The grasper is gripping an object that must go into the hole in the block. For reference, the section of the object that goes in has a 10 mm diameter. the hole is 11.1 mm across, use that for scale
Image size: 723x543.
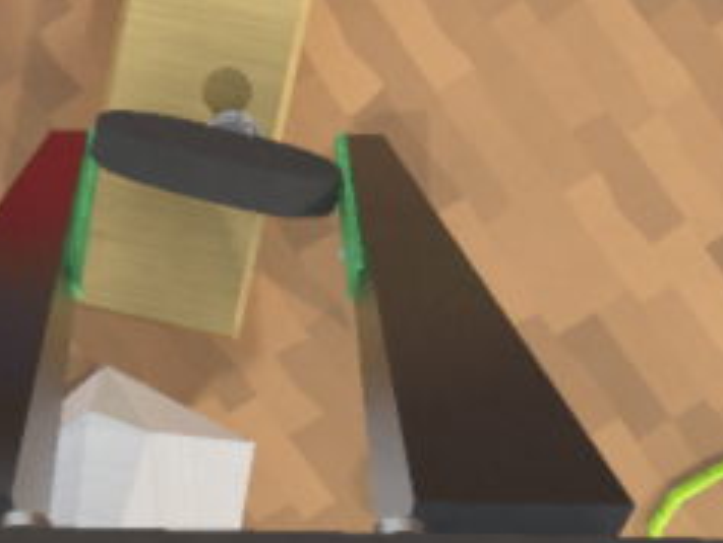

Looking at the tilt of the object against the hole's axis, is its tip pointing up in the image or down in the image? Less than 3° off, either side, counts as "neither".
neither
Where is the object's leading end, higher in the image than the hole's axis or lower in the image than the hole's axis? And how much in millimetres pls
lower, 2 mm
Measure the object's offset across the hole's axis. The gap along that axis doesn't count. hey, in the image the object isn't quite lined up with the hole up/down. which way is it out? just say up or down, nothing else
down
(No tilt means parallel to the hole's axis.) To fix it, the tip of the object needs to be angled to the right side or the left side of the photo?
It needs to be angled to the left side.
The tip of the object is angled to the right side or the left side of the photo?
It is angled to the right side.
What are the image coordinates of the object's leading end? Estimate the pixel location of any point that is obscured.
(234, 138)
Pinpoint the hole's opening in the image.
(226, 92)
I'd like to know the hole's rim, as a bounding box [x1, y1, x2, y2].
[202, 67, 251, 116]
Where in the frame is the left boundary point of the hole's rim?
(202, 91)
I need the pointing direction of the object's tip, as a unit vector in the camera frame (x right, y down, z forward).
[0.15, -0.08, 0.99]
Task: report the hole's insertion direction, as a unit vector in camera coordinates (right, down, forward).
[0.06, -0.10, 0.99]
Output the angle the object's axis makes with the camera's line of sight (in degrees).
11°
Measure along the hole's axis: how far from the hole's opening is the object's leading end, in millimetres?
Can't tell exactly when looking along the axis: probably 40 to 62 mm. A look from the side would help.
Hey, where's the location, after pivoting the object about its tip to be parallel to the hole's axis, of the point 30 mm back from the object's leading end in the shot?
(227, 173)
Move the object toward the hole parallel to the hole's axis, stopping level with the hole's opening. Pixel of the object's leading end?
(241, 101)
